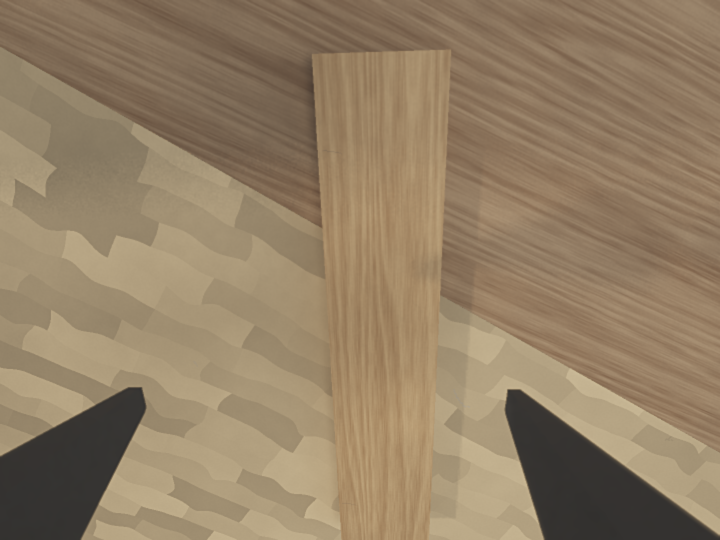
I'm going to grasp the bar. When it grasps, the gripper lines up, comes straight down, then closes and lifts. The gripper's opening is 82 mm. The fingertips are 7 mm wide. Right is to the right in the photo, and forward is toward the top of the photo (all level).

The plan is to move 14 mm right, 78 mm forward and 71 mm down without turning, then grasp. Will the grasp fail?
No

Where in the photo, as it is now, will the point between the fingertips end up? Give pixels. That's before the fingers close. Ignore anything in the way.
(383, 46)
